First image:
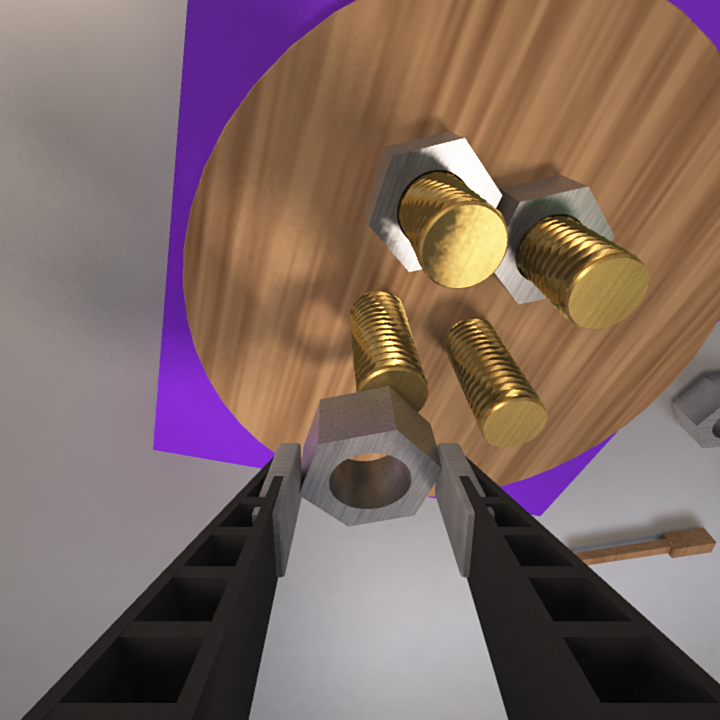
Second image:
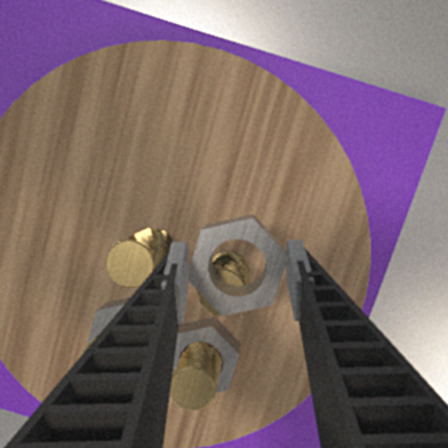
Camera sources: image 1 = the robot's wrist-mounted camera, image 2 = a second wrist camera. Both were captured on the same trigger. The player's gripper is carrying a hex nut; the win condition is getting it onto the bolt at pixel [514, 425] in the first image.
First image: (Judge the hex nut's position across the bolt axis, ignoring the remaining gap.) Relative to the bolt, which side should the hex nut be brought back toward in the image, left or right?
Right
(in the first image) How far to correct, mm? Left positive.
-41 mm
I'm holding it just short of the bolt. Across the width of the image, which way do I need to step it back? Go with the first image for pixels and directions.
To the right.
